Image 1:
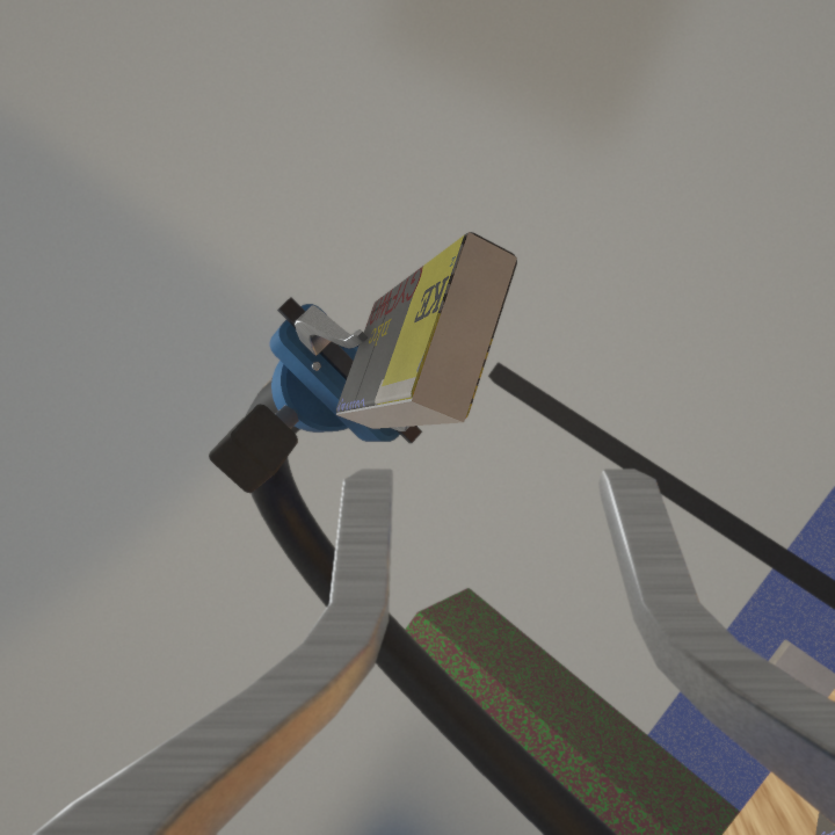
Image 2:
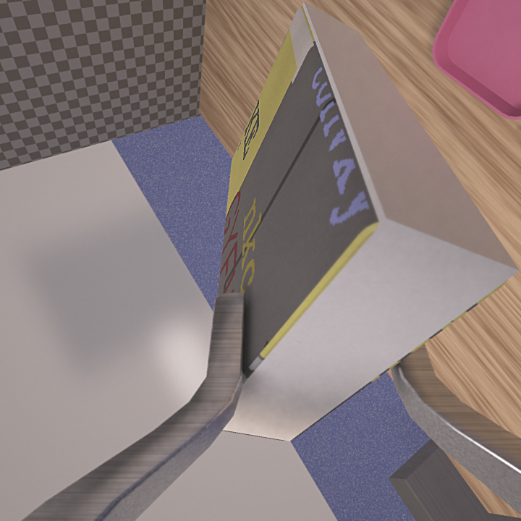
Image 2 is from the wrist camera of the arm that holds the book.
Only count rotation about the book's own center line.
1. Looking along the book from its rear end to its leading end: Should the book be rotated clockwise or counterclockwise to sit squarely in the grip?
counterclockwise

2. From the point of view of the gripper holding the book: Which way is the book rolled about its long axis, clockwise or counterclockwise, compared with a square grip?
clockwise

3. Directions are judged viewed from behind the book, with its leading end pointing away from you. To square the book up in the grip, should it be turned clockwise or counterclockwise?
counterclockwise
